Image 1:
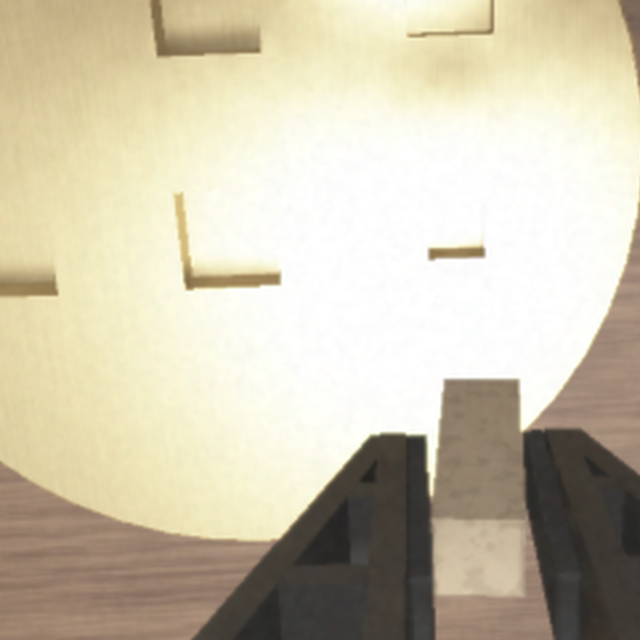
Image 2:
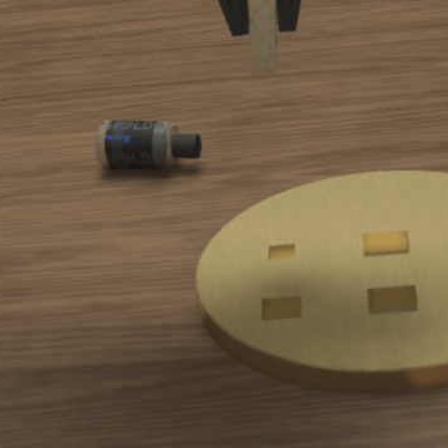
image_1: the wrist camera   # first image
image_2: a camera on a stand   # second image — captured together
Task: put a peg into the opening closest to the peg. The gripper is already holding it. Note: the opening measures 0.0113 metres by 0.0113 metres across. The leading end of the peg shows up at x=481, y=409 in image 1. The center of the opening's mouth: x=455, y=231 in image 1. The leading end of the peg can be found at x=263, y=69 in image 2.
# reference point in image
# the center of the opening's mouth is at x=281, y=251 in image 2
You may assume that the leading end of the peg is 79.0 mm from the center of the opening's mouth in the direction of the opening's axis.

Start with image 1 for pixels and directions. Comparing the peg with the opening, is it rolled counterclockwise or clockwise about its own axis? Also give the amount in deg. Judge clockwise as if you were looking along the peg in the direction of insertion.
Clockwise, 1°
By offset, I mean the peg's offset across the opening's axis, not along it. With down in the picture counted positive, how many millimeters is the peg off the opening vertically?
3.9 mm
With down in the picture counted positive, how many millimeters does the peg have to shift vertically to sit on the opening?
-3.9 mm
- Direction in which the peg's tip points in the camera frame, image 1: [0.06, -0.48, 0.88]
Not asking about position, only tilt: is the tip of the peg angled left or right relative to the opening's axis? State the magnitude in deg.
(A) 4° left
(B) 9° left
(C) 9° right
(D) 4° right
D
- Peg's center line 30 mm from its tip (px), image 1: x=477, y=548
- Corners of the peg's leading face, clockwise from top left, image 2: x=253, y=66, x=275, y=66, x=274, y=72, x=252, y=72
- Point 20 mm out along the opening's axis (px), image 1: x=460, y=258
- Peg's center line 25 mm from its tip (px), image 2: x=262, y=3
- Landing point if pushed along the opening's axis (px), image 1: x=456, y=251
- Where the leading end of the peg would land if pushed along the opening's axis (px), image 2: x=281, y=247
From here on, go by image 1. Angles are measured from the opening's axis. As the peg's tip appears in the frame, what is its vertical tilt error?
Tip tilted up
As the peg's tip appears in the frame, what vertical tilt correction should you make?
Tip tilted down
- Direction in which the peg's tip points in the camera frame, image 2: [0.02, 0.85, 0.53]
